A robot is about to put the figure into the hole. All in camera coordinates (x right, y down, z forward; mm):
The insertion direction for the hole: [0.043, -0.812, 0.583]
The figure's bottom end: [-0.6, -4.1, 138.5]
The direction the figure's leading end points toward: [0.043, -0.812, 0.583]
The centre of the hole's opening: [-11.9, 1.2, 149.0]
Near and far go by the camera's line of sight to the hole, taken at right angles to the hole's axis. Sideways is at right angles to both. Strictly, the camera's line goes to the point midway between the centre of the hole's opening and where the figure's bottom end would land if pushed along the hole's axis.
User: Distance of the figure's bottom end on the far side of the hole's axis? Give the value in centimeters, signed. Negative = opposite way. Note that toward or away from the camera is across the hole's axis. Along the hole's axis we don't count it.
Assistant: -1.3

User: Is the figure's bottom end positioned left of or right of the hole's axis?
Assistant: right

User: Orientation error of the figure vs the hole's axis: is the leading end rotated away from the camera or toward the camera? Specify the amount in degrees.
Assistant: 0.0°
